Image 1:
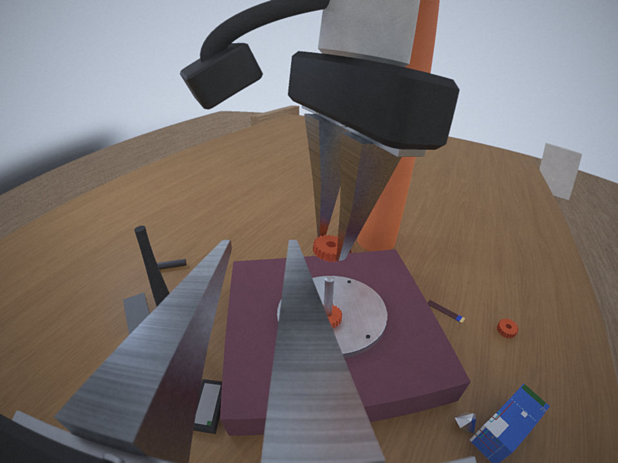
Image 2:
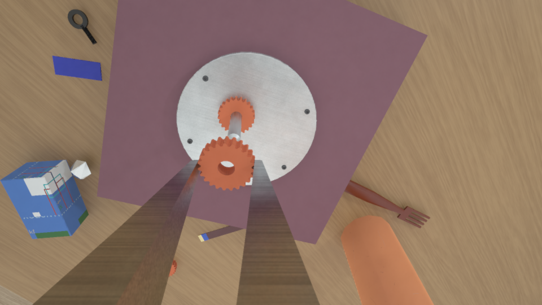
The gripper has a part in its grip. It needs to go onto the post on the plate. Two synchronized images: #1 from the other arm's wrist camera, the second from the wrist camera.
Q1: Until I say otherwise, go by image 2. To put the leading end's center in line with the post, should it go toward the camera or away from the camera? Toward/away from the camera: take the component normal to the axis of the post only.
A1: away
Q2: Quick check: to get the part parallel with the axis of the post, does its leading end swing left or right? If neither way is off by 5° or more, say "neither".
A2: neither
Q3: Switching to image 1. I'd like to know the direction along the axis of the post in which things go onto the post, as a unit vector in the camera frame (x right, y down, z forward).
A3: [0.00, 0.86, 0.51]
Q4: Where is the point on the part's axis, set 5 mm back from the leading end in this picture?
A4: x=330, y=246
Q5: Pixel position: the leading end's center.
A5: x=329, y=251
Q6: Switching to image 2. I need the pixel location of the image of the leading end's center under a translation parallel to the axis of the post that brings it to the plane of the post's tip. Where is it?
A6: x=231, y=138
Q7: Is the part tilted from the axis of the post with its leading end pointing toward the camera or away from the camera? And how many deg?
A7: 6° toward
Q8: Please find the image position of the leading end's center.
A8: x=228, y=160
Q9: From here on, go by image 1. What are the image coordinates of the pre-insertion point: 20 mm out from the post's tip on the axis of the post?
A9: x=330, y=259
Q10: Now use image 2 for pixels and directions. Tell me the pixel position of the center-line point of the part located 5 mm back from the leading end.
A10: x=226, y=165
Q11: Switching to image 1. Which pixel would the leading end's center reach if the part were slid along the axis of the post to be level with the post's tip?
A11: x=328, y=278
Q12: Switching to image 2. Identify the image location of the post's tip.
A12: x=233, y=140
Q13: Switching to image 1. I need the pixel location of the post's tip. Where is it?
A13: x=329, y=277
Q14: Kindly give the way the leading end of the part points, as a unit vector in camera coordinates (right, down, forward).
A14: [-0.12, 0.84, 0.53]
